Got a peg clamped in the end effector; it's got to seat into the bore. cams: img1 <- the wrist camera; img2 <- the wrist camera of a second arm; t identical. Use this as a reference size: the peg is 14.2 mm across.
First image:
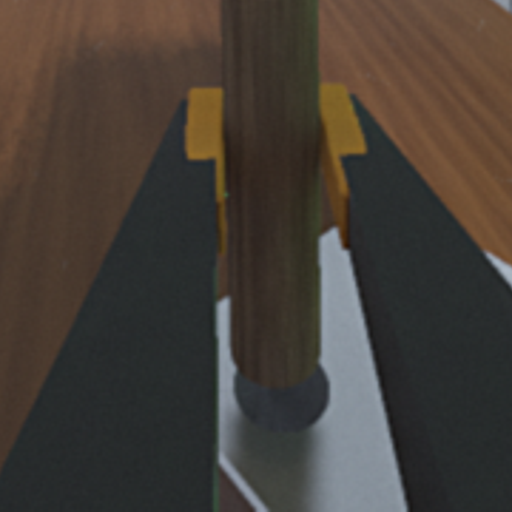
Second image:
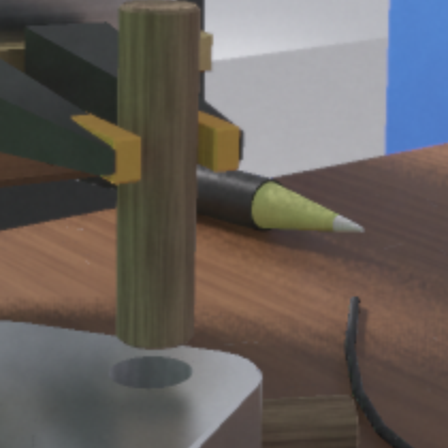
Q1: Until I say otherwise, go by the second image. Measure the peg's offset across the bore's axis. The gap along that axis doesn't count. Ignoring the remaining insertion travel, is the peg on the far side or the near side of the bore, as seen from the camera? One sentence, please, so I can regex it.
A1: It is on the far side.

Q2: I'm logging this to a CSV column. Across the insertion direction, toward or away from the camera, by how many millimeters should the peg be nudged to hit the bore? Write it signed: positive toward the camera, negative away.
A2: 0.8

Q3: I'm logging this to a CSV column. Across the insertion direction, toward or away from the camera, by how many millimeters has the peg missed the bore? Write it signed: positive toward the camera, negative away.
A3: -0.8

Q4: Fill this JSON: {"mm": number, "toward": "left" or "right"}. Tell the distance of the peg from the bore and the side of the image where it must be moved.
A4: {"mm": 0.8, "toward": "left"}

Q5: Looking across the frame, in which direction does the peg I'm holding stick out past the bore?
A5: To the right.

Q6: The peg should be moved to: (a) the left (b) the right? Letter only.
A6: a
